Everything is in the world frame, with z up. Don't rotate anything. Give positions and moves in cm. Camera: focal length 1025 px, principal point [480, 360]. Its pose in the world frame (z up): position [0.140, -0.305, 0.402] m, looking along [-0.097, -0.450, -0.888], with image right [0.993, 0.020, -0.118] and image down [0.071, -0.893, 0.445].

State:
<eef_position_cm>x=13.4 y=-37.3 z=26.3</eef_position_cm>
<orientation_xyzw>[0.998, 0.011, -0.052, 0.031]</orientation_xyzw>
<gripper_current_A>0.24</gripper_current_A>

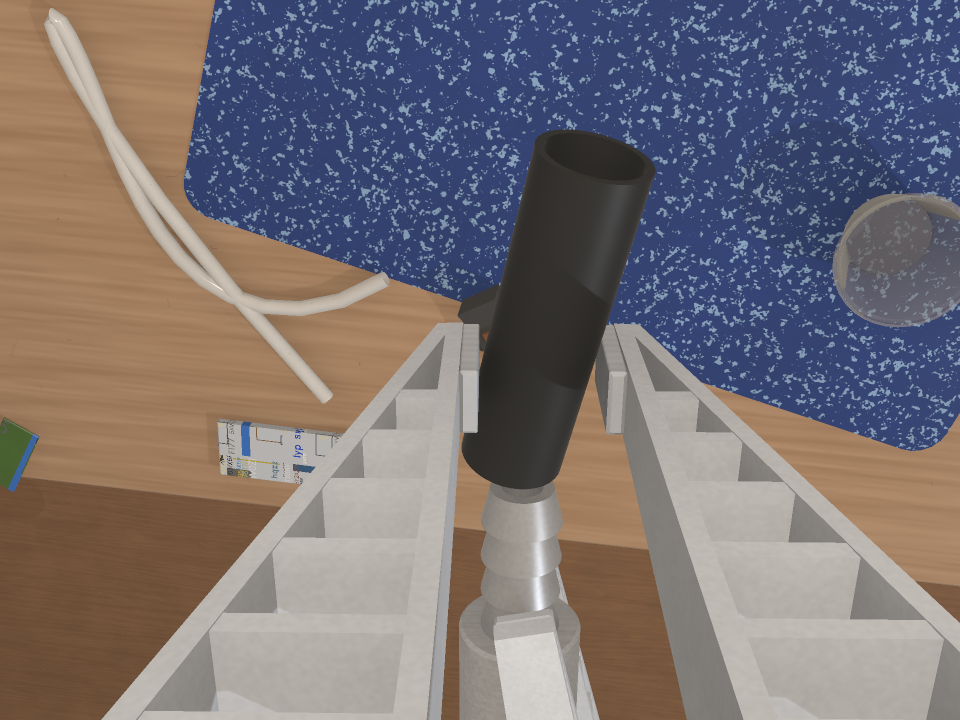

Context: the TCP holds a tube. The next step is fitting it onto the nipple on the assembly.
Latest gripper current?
0.24 A

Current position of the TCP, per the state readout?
x=13.4 y=-37.3 z=26.3
